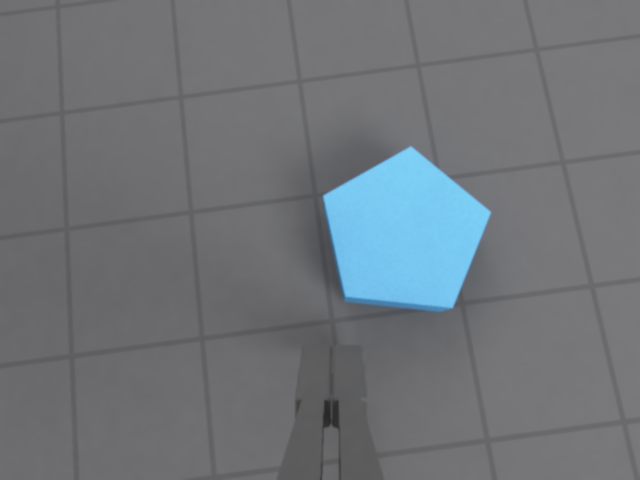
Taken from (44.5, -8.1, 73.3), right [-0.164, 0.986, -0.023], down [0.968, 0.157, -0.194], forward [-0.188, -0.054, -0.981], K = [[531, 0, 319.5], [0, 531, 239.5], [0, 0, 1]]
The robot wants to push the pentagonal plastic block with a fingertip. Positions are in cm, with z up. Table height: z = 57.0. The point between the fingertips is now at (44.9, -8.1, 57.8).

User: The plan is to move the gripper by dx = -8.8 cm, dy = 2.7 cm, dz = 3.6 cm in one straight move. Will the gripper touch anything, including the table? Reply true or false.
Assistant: true
